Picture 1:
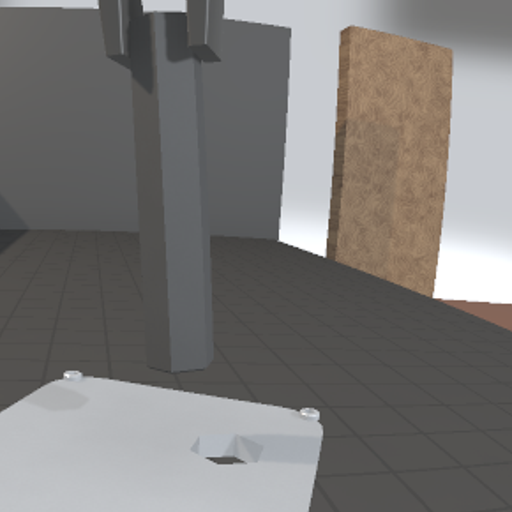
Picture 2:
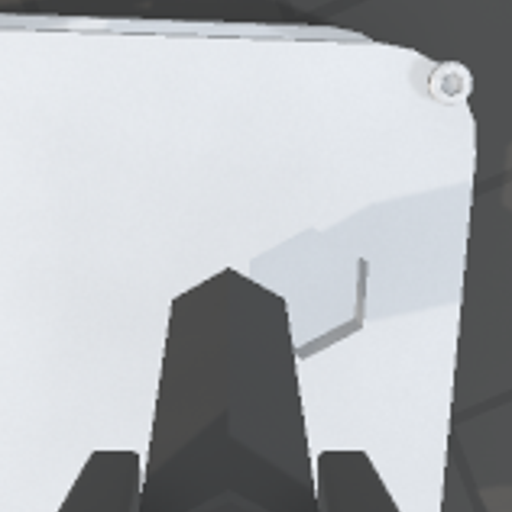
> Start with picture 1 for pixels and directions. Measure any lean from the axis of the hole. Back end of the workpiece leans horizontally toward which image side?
Left

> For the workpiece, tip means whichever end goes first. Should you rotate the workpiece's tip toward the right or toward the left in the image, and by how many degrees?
Toward the left, 6°

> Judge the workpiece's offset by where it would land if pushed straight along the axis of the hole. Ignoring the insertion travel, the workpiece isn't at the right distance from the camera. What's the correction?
Bring it closer to the camera.

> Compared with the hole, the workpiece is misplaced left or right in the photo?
Left
